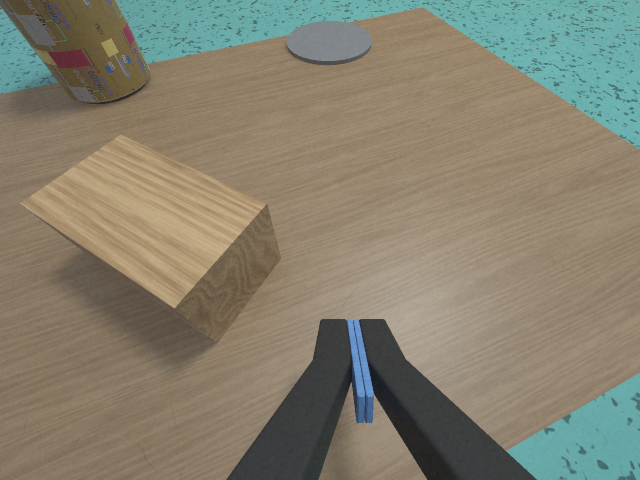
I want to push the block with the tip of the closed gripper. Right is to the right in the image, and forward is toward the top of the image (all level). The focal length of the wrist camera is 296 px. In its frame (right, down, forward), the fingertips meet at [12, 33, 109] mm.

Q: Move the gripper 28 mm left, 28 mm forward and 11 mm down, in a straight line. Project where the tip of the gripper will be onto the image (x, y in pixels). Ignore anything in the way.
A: [284, 274]

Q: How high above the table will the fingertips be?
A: 30 mm

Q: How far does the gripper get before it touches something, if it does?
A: All the way

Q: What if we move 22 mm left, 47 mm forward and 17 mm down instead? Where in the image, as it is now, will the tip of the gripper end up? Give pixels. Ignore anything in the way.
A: [300, 245]

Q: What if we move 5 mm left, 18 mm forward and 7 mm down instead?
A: [336, 291]

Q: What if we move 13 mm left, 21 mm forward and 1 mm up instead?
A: [316, 277]
